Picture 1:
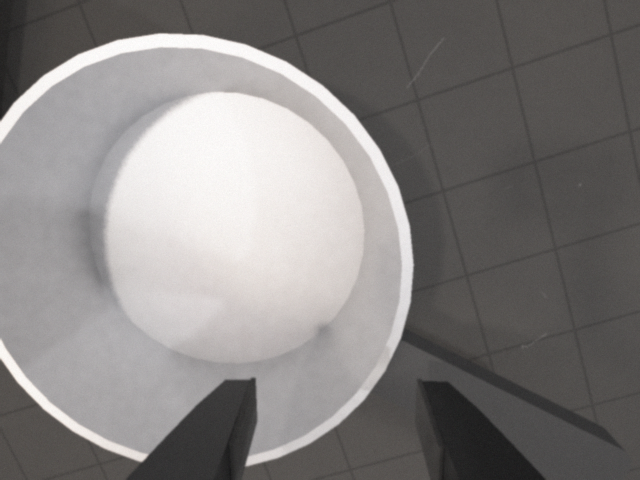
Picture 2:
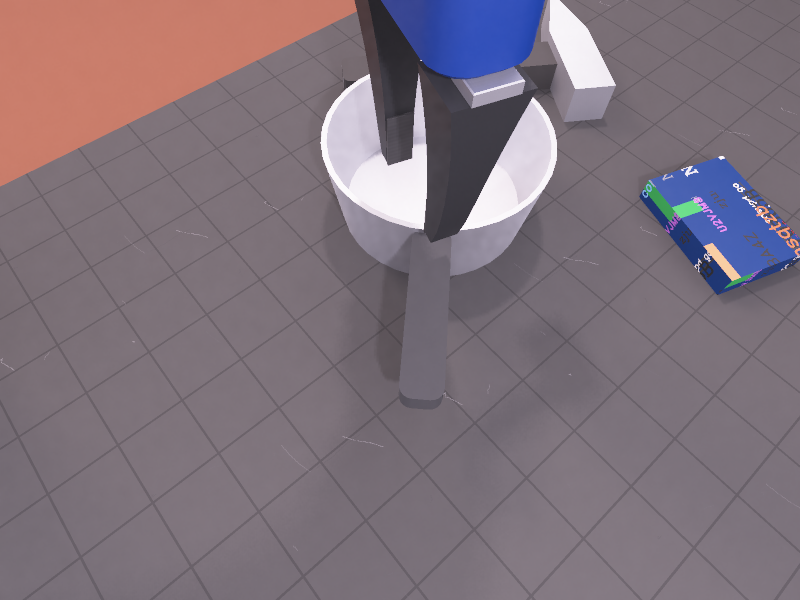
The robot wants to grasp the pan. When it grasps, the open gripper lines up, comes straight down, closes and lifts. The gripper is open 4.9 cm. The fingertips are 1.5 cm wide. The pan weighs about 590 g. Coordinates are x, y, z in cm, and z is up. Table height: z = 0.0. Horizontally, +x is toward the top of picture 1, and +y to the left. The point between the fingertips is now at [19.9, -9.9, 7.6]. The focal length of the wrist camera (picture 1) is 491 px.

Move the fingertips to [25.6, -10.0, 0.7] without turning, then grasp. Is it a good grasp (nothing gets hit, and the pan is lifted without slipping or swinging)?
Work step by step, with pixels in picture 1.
Open fingertips: [282, 188] and [398, 188]
Their height above the table: 0.7 cm
Way in: clear.
The fingers overlap it by 5.5 cm from their tips.
Width at the pads: 1.6 cm
Once gripped, the pads press on it about 15° from head-on.
Weight: about 590 g
Center of mass: [227, 252], 6.3 cm horizontally from the middle of where it's gripped
That's more twist than the pads can resist.
Answer: No
